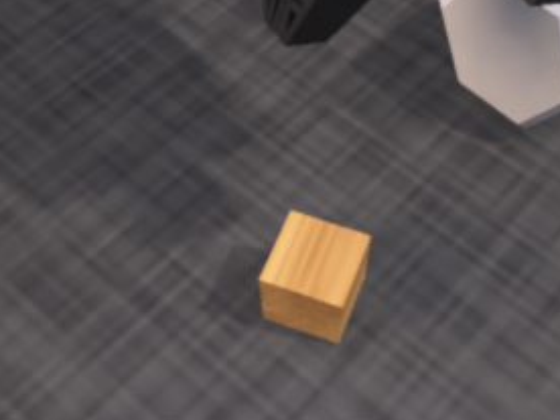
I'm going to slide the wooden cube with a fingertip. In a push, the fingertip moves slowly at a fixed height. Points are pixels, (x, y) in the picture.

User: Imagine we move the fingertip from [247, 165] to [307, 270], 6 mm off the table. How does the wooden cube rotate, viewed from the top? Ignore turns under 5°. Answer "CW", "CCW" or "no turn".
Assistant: no turn

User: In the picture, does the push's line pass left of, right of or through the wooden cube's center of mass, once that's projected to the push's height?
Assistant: Through it

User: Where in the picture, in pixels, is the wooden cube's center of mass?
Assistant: [315, 278]

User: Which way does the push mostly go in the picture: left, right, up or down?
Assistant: down
